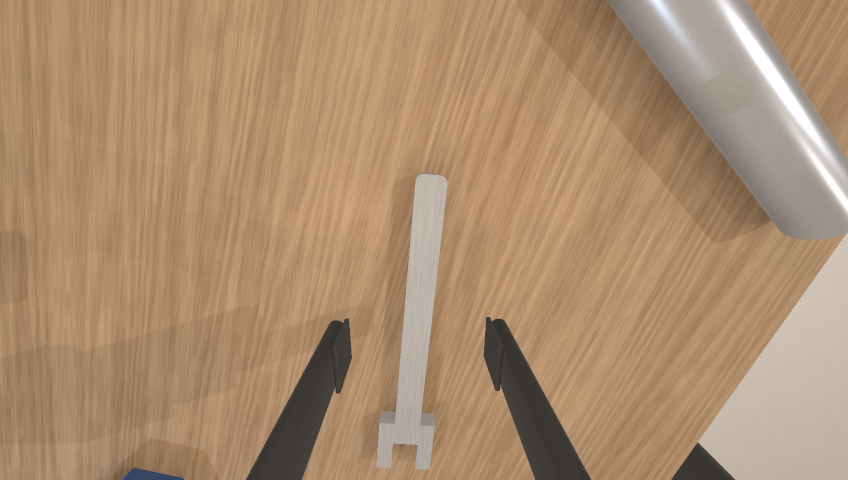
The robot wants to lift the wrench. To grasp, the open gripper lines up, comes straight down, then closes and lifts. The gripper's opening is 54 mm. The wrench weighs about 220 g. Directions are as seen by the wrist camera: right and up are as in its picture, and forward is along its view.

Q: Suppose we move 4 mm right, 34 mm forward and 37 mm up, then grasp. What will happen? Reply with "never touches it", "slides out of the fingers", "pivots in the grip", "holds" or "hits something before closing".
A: holds

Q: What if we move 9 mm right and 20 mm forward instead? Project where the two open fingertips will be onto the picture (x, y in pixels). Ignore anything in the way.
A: (379, 324) and (494, 322)

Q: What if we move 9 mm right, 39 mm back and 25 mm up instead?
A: (348, 292) and (548, 291)

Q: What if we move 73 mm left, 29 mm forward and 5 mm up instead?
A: (220, 308) and (328, 307)

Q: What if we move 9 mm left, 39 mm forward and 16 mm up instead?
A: (352, 283) and (453, 282)

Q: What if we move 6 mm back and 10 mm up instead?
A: (346, 317) and (488, 316)
